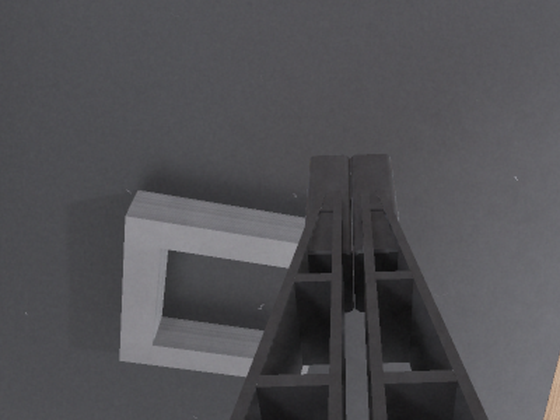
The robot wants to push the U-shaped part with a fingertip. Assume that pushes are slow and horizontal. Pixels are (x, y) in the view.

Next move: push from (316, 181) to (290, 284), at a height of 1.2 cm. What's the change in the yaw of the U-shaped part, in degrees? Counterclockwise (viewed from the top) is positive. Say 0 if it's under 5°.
-22
